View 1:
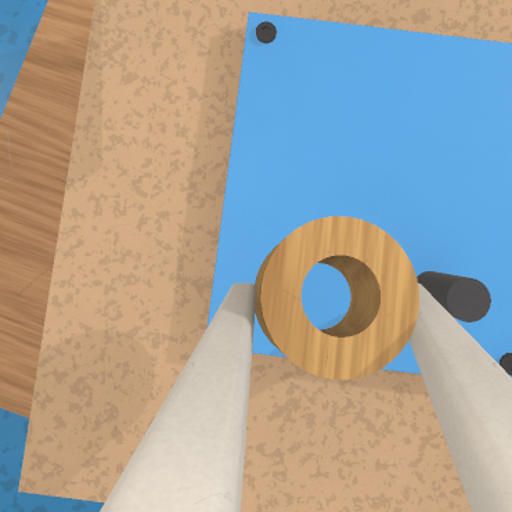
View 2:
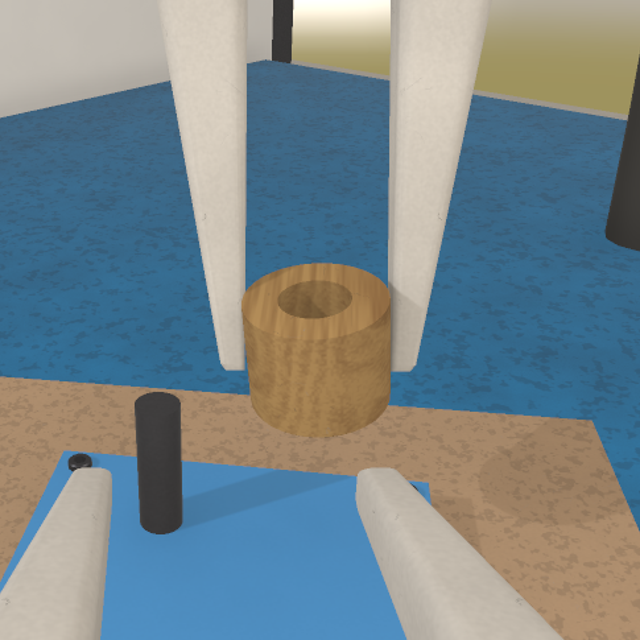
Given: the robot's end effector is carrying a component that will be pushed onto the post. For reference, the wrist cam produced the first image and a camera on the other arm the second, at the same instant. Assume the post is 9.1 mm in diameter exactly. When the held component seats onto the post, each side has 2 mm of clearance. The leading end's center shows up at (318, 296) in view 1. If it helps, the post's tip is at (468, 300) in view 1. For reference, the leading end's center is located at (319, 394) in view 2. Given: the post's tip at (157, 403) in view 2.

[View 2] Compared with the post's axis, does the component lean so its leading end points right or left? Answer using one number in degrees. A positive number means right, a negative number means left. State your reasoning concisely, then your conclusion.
Leading end at (319, 394)
20 mm back along its center line: (314, 305)
If it were straight, that would be at (325, 300)
The difference has a component of 11.3 px left
At about 5.6 px/mm, that's 11.3 / 5.6 = 2.0 mm
Its rear end leans asin(2.0 / 20) = 6° that way, so its leading end points right
Final answer: 6
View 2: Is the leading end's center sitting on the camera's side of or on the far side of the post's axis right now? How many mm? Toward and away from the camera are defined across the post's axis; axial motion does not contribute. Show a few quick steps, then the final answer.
View 2: leading end at (319, 394), post at (157, 403)
View 1: leading end at (318, 296), post at (468, 300)
Let g be the gap along the axis, d the offset away from view 2's camera, and s the offset to the right in view 2
s ≈ 31.4 mm
In view 2 it looks 0.8 mm out along the axis: 0.85 g + 0.53 d - 0.06 s = 0.8
In view 1 it looks 7.7 mm across the axis (down is positive): 0.97 d + 0.26 s = 7.7
Solving: g = 3.5 mm, d = -0.5 mm
Final answer: 0.5 mm to the camera's side
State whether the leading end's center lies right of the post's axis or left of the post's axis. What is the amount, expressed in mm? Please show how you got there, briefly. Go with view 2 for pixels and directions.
Leading end at (319, 394), post at (157, 403)
Gap along the axis ≈ 3.2 mm
Pushed straight on, it lands at (318, 408)
Its miss has a component of 161.2 px right
Scale that way ≈ 5.14 px/mm
Offset = 161.2 / 5.14 = 31.4 mm
Final answer: 31.4 mm right
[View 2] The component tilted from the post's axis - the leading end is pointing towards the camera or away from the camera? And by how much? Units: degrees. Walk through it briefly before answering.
Leading end at (319, 394)
20 mm back along its center line: (314, 305)
If it were straight, that would be at (325, 300)
The difference has a component of 4.7 px towards the camera
At about 2.43 px/mm, that's 4.7 / 2.43 = 1.9 mm
Its rear end leans asin(1.9 / 20) = 5° that way, so its leading end points away from the camera
Final answer: 5° away
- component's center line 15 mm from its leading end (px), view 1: (333, 295)
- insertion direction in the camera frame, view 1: [0.00, 0.08, 1.00]
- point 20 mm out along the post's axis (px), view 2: (154, 312)
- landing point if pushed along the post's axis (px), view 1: (317, 294)
